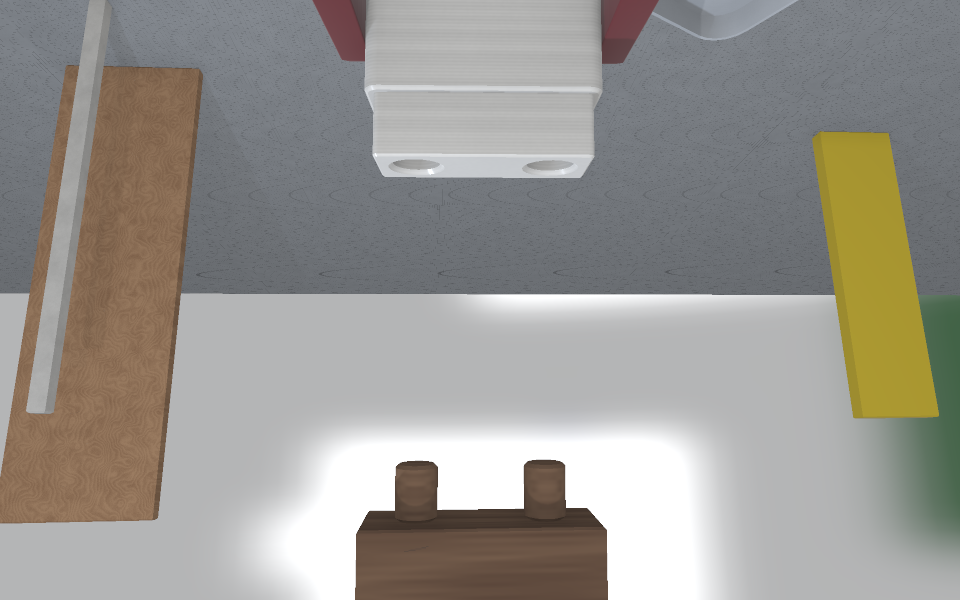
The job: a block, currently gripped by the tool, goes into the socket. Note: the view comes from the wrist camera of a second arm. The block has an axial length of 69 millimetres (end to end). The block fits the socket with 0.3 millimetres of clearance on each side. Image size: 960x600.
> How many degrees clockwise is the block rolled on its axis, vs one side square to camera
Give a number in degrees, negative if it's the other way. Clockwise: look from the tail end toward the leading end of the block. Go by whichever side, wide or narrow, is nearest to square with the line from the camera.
2
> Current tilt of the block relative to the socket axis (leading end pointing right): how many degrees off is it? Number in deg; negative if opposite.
0
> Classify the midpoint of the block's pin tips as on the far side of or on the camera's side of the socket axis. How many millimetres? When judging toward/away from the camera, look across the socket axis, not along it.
far side, 10.2 mm
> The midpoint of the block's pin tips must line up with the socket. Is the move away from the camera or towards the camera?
towards
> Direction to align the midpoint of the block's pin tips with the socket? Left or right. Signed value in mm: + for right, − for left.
0.5
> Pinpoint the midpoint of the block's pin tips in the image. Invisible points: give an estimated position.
[480, 462]
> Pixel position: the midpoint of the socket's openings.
[483, 167]
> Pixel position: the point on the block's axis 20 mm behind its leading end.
[480, 576]
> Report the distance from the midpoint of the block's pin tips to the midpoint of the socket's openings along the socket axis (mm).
52.3 mm
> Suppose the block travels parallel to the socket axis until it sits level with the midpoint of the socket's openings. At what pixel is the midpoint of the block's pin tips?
[480, 182]
